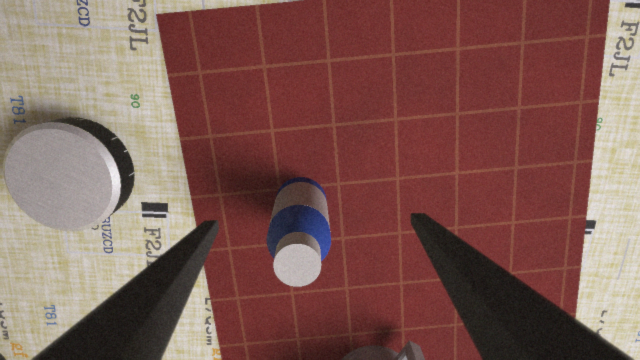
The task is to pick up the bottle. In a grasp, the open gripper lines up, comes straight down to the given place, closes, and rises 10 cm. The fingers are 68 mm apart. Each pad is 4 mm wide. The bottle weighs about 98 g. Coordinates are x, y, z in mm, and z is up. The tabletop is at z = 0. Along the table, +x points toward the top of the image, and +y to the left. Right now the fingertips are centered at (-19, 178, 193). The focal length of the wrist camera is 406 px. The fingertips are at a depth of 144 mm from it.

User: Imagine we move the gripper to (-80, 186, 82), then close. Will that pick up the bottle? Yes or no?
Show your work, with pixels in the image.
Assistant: Open fingertips: (248, 244) and (352, 241)
Their height above the table: 82 mm
Way in: clear.
The fingers overlap it by 30 mm from their tips.
Width at the pads: 38 mm
Once gripped, the pads press on it about 25° from head-on.
Weight: about 98 g
Center of mass: (299, 223), 1 mm horizontally from the middle of where it's gripped
The pads can hold that.
Answer: Yes

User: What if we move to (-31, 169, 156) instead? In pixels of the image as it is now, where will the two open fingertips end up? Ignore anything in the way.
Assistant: (256, 215) and (408, 210)

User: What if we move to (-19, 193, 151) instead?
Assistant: (204, 188) and (355, 183)
